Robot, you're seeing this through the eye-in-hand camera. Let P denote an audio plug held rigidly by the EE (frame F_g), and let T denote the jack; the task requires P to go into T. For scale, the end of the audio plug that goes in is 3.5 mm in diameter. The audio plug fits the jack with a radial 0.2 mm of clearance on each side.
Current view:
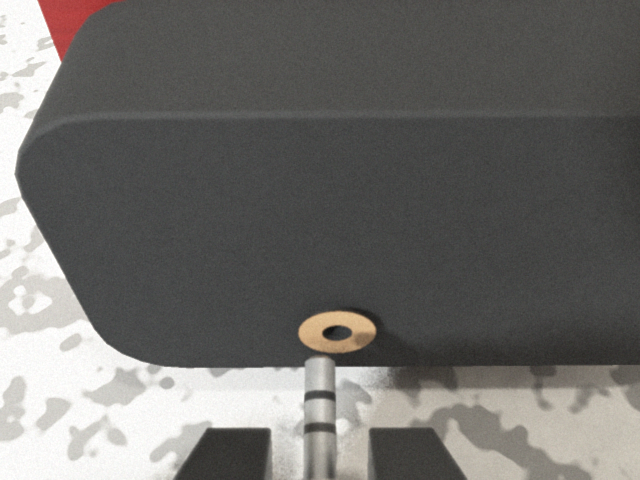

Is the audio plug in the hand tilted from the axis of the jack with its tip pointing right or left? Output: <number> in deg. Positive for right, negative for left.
1
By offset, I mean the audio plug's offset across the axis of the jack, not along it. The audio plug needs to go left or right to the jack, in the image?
Right
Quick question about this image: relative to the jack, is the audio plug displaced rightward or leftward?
It's displaced leftward.
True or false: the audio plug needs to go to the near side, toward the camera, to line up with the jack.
False
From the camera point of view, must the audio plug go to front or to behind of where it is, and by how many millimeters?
To behind, 3.8 mm
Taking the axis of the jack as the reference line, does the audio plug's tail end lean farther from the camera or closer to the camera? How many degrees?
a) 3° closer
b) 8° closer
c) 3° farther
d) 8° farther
d
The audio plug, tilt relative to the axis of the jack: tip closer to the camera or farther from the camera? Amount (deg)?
8° closer
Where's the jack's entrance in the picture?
(337, 333)
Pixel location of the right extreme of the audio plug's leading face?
(330, 359)
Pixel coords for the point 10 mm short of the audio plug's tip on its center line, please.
(320, 448)
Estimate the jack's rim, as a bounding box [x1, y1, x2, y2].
[321, 324, 352, 340]
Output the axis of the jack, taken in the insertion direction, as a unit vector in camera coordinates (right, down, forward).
[-0.01, -0.76, 0.65]
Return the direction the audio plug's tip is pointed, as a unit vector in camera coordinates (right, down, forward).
[0.00, -0.84, 0.54]
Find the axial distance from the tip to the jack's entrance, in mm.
5.8
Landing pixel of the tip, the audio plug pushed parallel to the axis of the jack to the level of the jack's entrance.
(319, 316)
